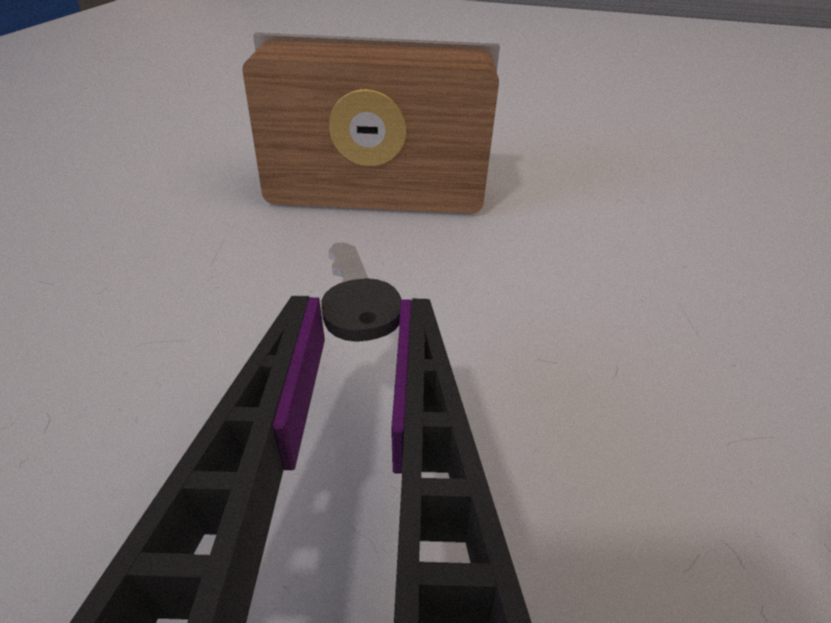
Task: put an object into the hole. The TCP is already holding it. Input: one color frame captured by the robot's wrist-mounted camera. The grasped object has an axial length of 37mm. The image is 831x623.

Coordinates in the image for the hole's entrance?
[367, 130]
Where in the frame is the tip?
[338, 246]
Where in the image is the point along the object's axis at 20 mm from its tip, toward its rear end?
[355, 290]
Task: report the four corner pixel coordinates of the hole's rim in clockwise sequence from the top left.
[356, 125], [378, 126], [378, 134], [356, 133]
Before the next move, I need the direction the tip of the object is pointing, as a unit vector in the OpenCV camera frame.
[-0.30, -0.62, 0.73]
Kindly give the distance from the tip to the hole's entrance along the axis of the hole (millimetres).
80.5
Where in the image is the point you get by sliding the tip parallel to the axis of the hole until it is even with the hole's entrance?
[367, 132]
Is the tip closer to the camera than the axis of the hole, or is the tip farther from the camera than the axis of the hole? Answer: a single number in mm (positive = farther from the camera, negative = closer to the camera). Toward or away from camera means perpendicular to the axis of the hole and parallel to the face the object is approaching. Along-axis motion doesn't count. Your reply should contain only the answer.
1.0
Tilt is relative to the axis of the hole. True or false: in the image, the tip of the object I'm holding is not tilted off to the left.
False
